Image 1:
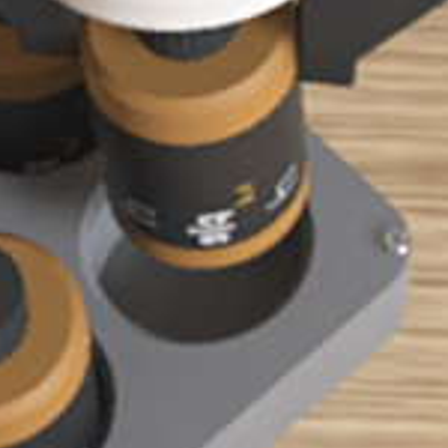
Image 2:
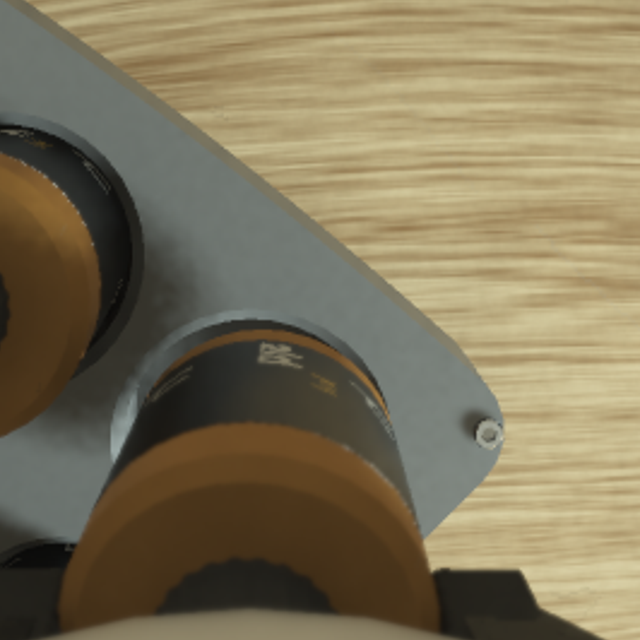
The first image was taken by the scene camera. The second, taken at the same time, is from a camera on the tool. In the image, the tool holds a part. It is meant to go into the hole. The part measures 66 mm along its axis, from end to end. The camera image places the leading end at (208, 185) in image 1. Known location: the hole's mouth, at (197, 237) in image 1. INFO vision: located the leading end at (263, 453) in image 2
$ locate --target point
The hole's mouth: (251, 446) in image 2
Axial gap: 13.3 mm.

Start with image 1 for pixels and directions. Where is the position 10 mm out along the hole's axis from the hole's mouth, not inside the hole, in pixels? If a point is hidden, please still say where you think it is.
(195, 211)
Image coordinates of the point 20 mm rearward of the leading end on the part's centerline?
(200, 126)
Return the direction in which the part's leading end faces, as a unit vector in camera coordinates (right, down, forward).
[-0.02, 0.64, 0.77]
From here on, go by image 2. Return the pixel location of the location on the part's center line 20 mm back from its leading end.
(259, 507)
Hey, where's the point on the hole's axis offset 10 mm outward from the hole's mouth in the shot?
(251, 471)
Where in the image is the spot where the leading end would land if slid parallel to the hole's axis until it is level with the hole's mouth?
(262, 422)
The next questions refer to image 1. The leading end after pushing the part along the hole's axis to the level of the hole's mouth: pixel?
(210, 219)
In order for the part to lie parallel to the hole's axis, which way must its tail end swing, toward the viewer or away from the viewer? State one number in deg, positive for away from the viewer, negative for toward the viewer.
-2.3
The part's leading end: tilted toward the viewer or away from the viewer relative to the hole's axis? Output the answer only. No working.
Toward
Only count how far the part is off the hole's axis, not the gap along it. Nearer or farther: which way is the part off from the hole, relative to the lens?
Farther
